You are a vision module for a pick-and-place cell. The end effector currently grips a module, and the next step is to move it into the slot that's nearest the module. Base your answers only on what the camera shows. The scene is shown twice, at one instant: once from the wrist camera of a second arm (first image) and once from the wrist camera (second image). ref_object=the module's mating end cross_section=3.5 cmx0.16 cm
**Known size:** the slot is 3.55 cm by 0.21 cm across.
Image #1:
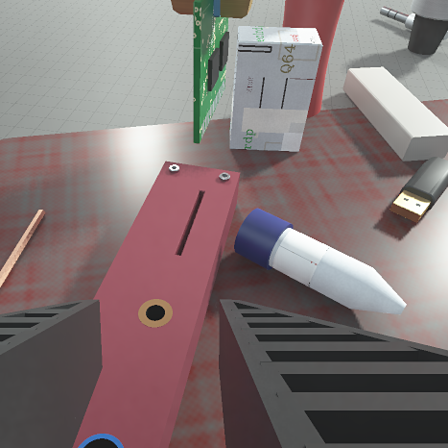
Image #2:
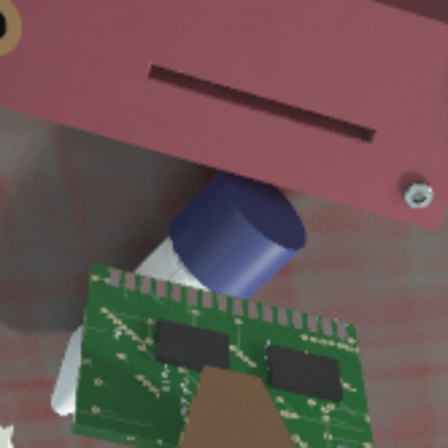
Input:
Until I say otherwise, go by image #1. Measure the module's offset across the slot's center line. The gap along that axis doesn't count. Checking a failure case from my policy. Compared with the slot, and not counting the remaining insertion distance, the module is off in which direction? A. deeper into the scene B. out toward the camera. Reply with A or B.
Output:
B
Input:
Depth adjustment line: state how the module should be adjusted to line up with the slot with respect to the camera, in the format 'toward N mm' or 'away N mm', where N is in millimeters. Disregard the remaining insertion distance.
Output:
away 4 mm
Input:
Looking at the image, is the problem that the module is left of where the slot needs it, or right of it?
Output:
It's right of it.
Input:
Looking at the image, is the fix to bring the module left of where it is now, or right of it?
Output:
The fix is to bring it left.
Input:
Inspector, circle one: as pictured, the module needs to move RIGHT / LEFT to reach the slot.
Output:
Left
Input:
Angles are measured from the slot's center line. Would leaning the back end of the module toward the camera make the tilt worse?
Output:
No
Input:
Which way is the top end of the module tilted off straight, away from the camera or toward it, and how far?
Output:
Away from the camera, 3.0 degrees
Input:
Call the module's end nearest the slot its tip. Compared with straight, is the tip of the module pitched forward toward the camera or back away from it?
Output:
The tip is pitched forward toward the camera.
